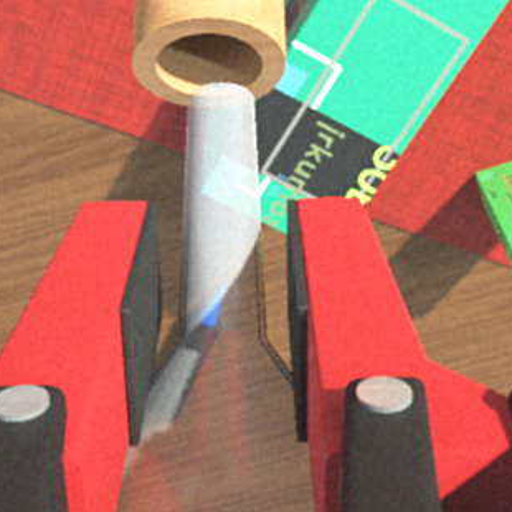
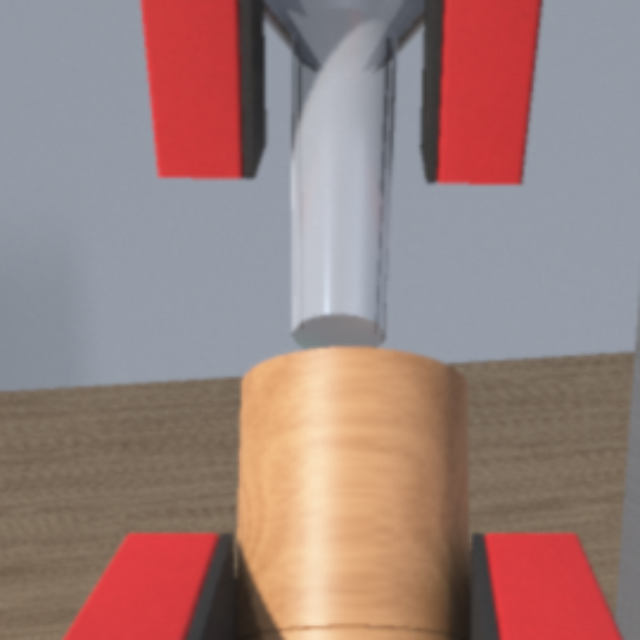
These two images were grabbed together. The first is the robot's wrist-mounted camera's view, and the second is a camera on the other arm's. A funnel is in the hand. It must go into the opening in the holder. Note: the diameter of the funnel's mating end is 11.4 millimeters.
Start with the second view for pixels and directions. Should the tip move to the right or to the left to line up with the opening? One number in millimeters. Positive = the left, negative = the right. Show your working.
Tip at (339, 335), opening at (355, 388)
Gap along the axis ≈ 5.5 mm
Pushed straight in, it lands at (338, 388)
Its miss has a component of 16.5 px to the left
Scale that way ≈ 10.3 px/mm
Offset = 16.5 / 10.3 = 1.6 mm
Answer: -1.6
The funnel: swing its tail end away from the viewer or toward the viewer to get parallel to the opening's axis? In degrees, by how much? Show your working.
Tip at (339, 335)
30 mm back along its center line: (343, 80)
If it were straight, that would be at (342, 63)
The difference has a component of 15.1 px away from the viewer
At about 5.3 px/mm, that's 15.1 / 5.3 = 2.8 mm
Its tail end leans asin(2.8 / 30) = 5° that way, so its tip points toward the viewer
Answer: 5 degrees toward
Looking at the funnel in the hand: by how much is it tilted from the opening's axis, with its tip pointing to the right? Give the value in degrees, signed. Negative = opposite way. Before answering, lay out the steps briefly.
Tip at (339, 335)
30 mm back along its center line: (343, 80)
If it were straight, that would be at (342, 63)
The difference has a component of 1.2 px to the right
At about 9.59 px/mm, that's 1.2 / 9.59 = 0.1 mm
Its tail end leans asin(0.1 / 30) = 0° that way
Answer: 0
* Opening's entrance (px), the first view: (209, 66)
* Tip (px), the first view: (220, 98)
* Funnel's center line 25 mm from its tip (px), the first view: (221, 268)
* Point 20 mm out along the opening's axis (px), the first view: (209, 189)
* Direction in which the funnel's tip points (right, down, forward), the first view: [-0.03, -0.92, 0.40]
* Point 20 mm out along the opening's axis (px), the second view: (356, 200)
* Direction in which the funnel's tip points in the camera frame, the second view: [0.00, 0.94, -0.34]
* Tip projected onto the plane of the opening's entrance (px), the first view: (220, 66)
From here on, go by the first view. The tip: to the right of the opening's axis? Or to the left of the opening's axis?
Right
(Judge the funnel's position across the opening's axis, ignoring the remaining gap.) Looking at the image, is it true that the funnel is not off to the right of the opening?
No
